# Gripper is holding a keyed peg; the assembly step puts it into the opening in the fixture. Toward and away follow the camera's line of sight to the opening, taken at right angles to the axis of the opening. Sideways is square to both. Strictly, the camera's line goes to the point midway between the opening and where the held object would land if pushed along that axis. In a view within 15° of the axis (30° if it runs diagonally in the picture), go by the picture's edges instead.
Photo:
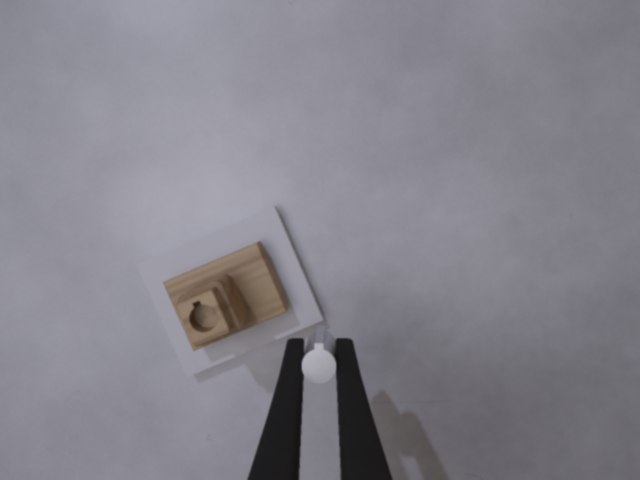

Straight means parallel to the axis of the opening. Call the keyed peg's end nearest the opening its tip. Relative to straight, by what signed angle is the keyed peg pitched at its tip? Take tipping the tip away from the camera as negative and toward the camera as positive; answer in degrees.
-2°
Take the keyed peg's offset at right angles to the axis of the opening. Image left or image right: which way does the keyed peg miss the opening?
Image right
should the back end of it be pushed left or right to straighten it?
right
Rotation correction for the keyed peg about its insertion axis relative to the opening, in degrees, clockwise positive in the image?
-23
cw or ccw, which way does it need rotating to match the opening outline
ccw
